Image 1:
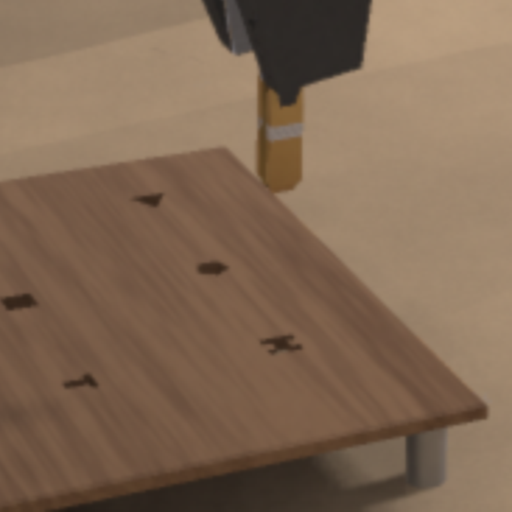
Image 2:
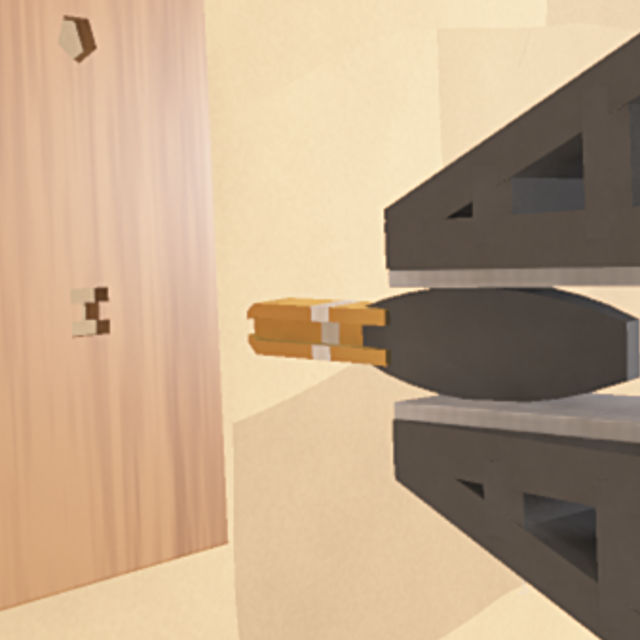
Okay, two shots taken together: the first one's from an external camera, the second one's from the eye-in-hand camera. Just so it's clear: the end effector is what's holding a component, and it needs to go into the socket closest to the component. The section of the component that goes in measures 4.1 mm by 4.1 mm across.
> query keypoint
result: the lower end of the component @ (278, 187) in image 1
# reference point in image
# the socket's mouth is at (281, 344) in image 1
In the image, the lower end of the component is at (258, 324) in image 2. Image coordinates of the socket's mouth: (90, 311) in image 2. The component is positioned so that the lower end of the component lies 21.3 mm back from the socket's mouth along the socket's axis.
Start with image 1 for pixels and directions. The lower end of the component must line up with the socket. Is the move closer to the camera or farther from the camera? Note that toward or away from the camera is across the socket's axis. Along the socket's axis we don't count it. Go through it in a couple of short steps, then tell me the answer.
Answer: Image 1: tip at (278, 187), socket at (281, 344)
Image 2: tip at (258, 324), socket at (90, 311)
Let g be the gap along the axis, d the offset away from image 1's camera, and s the offset to the right in image 1
s ≈ -0.4 mm
In image 1 it looks 18.7 mm out along the axis: 0.9 g + 0.43 d = 18.7
In image 2 it looks 1.1 mm across the axis (down is positive): -0.95 d + 0.3 s = 1.1
Solving: g = 21.4 mm, d = -1.3 mm
=> farther

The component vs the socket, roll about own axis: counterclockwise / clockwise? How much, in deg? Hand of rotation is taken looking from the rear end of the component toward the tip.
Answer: counterclockwise, 3°
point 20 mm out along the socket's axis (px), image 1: (281, 193)
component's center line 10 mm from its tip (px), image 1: (280, 111)
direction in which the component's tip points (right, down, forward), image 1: [-0.06, 0.95, 0.31]
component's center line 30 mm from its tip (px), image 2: (589, 347)
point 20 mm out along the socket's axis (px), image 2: (253, 311)
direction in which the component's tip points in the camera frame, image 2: [-0.81, -0.03, 0.58]
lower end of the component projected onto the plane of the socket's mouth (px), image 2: (84, 323)
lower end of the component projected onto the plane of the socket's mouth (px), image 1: (278, 349)

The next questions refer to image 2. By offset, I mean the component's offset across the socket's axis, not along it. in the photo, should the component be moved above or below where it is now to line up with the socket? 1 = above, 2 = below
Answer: 1

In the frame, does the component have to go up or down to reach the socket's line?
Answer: It has to go up in the frame.
